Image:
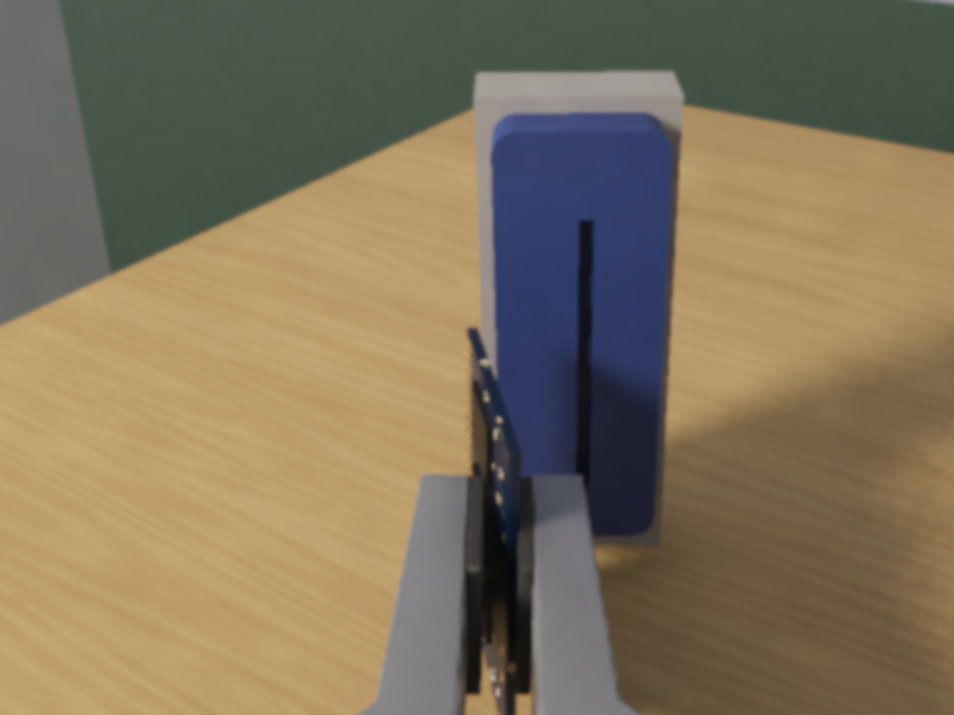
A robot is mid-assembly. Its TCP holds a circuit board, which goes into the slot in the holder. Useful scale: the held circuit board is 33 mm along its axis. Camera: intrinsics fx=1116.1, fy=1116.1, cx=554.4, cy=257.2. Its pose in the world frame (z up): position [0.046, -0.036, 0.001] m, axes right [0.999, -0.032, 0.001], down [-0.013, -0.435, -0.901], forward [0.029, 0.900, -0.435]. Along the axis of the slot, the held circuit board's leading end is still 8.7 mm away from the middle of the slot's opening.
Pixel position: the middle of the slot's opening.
[584, 363]
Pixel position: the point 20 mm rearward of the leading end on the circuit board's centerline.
[494, 545]
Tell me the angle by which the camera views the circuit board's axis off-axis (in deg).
37
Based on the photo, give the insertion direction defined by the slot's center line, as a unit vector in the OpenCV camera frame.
[-0.03, -0.43, 0.90]
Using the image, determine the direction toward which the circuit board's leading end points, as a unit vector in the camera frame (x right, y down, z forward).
[-0.23, -0.42, 0.88]
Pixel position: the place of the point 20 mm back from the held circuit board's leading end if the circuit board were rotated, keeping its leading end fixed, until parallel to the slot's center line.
[467, 548]
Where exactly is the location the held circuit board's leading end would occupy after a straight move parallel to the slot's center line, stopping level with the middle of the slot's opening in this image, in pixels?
[473, 432]
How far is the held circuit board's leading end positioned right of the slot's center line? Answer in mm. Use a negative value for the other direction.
-18.3
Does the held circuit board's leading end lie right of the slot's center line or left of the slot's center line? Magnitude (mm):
18.3 mm left
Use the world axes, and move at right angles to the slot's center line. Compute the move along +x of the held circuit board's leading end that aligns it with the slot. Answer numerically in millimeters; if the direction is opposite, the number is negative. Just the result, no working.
18.2
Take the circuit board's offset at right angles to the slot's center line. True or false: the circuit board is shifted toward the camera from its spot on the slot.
False
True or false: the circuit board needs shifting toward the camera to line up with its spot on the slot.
True
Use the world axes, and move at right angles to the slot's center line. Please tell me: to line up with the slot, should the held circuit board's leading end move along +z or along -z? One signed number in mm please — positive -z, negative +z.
-13.0
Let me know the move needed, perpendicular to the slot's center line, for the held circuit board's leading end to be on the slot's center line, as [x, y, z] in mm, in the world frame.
[18.2, 0.0, 13.0]
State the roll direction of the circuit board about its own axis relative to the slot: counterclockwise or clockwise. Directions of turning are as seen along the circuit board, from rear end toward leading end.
clockwise
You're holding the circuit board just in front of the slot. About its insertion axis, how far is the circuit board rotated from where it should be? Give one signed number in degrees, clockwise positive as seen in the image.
+2°
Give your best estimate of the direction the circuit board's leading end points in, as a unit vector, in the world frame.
[-0.20, 0.98, 0.00]
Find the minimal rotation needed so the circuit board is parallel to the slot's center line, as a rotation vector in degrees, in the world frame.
[0, 0, -11]
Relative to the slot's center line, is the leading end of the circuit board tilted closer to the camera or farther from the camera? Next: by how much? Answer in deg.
0 degrees
